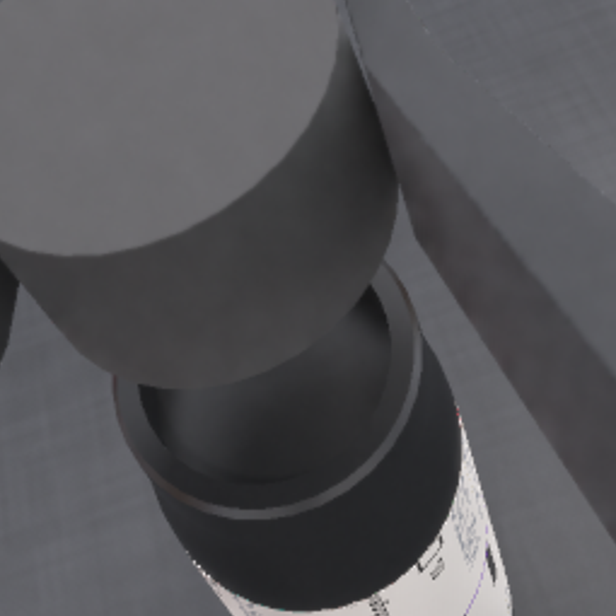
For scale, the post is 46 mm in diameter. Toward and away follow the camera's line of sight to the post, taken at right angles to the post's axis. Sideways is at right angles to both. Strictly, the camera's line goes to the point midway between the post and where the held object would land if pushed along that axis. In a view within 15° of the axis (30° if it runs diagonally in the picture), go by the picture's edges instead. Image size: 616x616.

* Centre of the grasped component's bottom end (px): x=212, y=207
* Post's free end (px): x=261, y=351
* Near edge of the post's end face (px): x=326, y=490
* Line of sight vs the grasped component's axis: 39 degrees
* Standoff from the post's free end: 31.8 mm
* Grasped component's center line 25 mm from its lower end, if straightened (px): x=156, y=88
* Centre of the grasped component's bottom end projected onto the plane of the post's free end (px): x=269, y=328
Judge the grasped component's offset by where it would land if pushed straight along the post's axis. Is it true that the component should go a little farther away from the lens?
No
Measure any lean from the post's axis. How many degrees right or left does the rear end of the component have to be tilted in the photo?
3° right.
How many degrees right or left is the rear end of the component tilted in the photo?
3° left.
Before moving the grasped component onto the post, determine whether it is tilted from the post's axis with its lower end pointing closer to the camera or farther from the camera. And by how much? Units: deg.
Closer, 2 degrees
